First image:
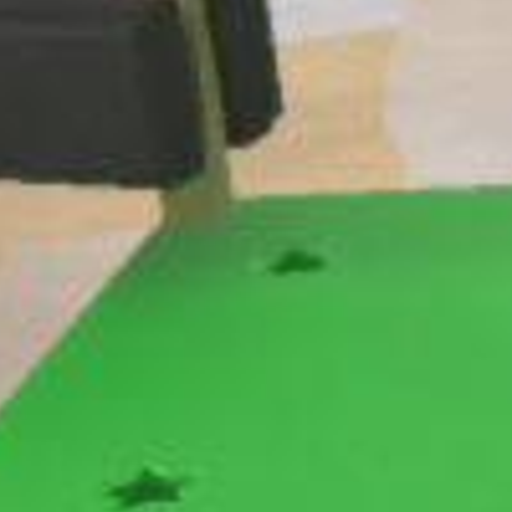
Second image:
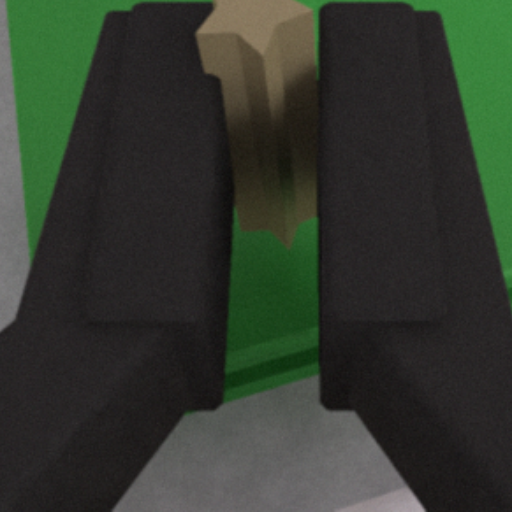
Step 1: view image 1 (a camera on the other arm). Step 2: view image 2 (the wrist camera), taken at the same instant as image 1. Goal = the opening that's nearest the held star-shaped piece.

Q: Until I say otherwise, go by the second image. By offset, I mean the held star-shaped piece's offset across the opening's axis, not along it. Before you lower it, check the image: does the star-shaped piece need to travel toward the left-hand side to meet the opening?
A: Yes
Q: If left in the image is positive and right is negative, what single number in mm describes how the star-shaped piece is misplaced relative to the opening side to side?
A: -1.6 mm
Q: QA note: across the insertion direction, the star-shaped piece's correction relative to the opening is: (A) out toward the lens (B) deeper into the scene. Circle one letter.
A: B
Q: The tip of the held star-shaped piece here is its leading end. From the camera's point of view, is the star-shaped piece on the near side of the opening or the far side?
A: The near side.
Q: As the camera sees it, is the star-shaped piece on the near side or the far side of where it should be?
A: the near side
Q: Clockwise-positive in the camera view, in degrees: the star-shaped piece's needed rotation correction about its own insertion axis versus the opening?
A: -4°
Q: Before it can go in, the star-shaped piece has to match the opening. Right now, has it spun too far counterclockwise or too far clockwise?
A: clockwise
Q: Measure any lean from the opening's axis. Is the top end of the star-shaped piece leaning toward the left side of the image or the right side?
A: Left side
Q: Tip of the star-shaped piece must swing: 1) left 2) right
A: 1
